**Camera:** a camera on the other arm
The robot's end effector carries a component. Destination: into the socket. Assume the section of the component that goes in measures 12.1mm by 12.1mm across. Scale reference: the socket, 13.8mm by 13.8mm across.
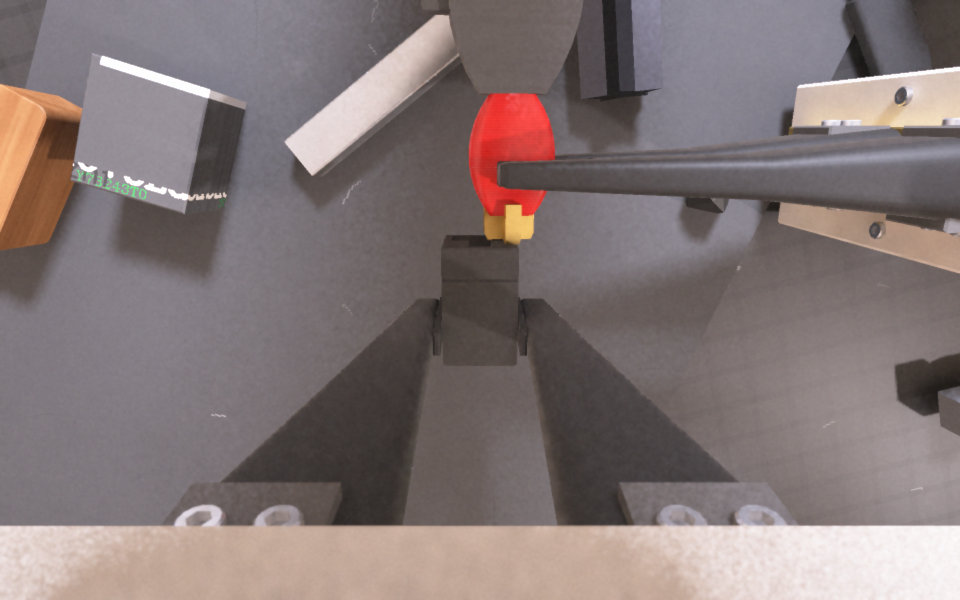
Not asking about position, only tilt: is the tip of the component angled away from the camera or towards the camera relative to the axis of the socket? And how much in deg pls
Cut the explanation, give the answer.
0 deg
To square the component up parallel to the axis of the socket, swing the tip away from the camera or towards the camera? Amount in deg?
0 deg
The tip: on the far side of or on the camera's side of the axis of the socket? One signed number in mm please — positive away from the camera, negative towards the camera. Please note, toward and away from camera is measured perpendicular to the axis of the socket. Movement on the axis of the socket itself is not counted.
+0.5
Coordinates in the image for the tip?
(509, 240)
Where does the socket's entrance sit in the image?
(479, 241)
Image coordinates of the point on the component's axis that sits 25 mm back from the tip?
(511, 133)
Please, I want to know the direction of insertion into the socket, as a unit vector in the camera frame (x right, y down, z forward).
[0.00, 0.96, 0.28]
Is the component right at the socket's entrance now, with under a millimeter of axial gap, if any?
Yes
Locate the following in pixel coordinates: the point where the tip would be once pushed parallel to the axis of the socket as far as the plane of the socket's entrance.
(509, 240)
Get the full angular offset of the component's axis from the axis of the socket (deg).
0
